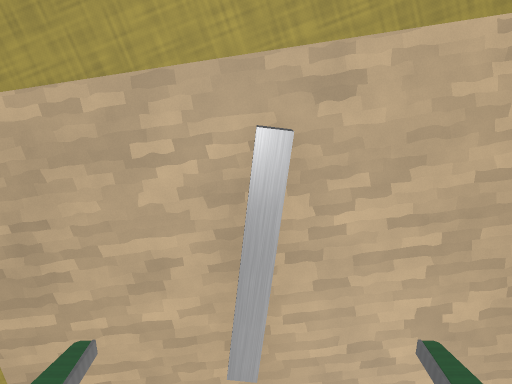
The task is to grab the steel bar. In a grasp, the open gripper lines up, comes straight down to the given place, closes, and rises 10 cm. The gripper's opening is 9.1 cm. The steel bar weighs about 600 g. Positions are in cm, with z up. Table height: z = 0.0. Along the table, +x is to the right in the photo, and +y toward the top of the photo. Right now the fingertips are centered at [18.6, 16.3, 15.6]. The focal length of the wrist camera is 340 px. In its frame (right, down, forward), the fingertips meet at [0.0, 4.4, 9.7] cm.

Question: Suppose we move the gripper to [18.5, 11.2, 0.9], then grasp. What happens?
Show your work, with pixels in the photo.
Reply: Open fingertips: [194, 263] and [316, 263]
Their height above the table: 0.9 cm
Way in: clear.
The fingers overlap it by 0.7 cm from their tips.
Width at the pads: 2.4 cm
Once gripped, the pads press on it about 5° from head-on.
Weight: about 600 g
Center of mass: [256, 264], 0.1 cm horizontally from the middle of where it's gripped
The pads can hold that.
Answer: It's held firmly, and lifts cleanly.
